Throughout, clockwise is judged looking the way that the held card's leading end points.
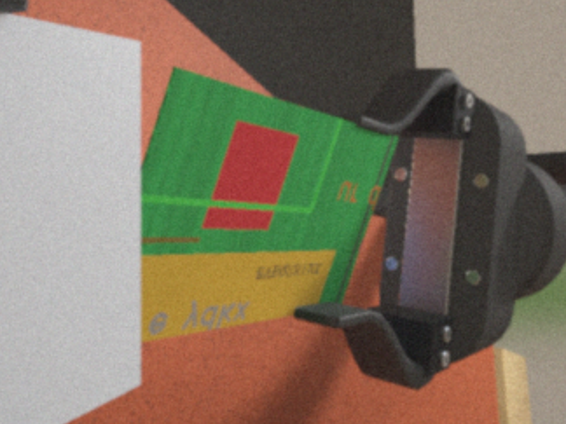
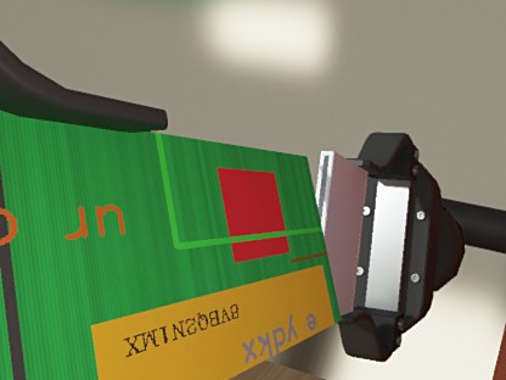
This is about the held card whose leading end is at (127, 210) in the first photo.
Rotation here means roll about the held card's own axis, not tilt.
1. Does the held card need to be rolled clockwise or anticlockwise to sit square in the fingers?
clockwise

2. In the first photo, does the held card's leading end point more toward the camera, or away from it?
toward
